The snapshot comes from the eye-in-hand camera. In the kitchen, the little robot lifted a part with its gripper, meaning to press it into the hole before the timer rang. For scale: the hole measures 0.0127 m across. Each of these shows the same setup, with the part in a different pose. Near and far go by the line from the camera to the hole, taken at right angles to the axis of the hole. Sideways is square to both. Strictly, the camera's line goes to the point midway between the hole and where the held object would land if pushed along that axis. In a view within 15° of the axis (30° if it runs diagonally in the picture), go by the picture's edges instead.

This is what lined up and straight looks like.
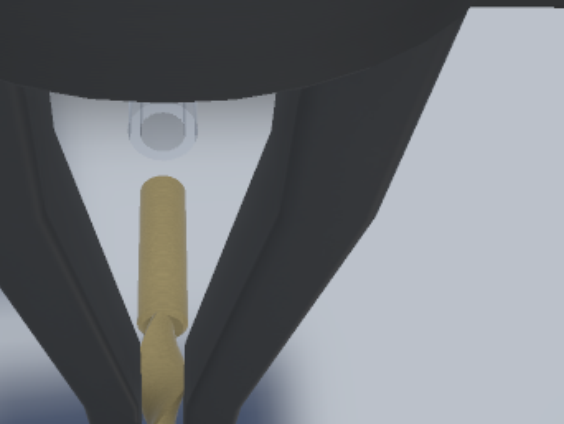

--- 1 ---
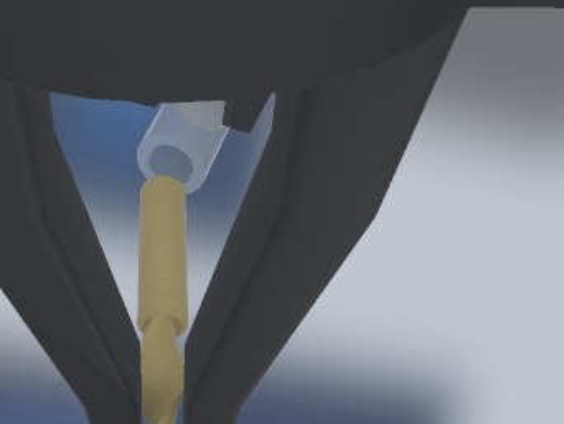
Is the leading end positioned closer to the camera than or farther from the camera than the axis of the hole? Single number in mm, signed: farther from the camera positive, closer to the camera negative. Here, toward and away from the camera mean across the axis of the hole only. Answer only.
1.4

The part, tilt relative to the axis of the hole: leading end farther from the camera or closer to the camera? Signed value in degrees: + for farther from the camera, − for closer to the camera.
9
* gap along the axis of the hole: 7.8 mm

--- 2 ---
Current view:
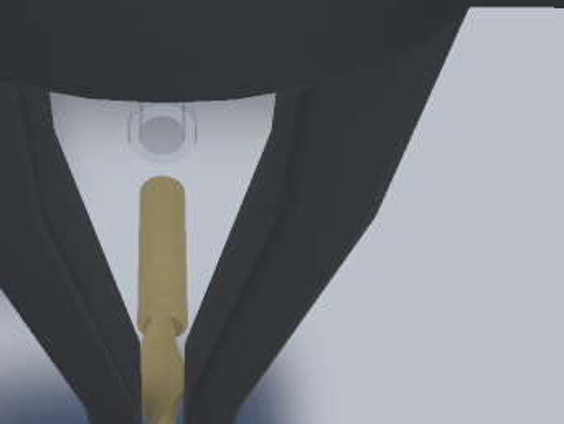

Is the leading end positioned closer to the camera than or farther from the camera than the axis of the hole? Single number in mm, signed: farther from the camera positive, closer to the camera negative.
0.0

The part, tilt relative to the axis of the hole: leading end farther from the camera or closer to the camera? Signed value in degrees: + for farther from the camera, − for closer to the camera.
0
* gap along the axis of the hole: 21.9 mm

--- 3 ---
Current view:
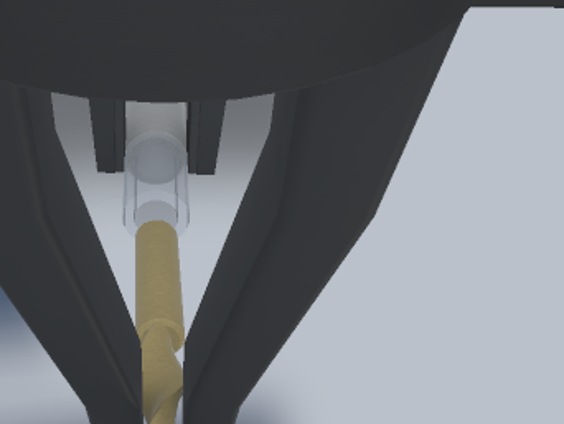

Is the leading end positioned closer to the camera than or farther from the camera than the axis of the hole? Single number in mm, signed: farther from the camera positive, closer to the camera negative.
-1.5

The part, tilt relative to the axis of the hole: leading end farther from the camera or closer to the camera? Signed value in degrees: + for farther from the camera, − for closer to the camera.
9
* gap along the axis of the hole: 9.5 mm
